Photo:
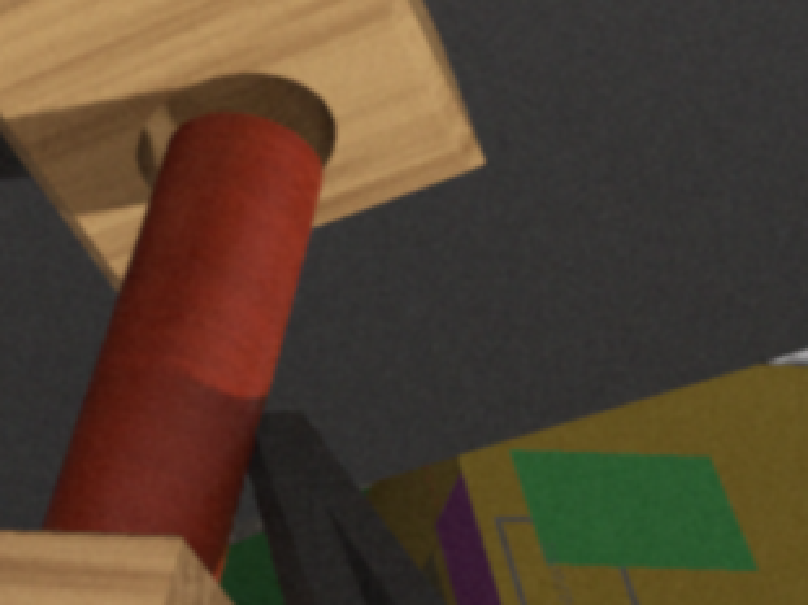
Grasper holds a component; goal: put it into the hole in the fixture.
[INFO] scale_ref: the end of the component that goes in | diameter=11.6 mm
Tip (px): (243, 165)
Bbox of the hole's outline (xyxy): [136, 73, 336, 214]
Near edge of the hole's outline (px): (220, 76)
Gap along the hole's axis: 3 mm
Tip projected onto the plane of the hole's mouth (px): (237, 135)
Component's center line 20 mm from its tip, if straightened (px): (290, 374)

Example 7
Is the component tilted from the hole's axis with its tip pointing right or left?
Right

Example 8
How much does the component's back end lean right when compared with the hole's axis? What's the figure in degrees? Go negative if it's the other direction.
-22

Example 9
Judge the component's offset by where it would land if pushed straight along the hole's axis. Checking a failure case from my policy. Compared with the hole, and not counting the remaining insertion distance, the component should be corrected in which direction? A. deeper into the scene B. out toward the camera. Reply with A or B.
A

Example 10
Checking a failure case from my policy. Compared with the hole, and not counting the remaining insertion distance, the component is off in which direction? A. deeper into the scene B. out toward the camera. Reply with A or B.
B

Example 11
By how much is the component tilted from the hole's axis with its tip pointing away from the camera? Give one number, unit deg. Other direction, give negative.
-2

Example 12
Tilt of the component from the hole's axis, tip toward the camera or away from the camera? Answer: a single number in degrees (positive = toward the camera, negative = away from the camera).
2
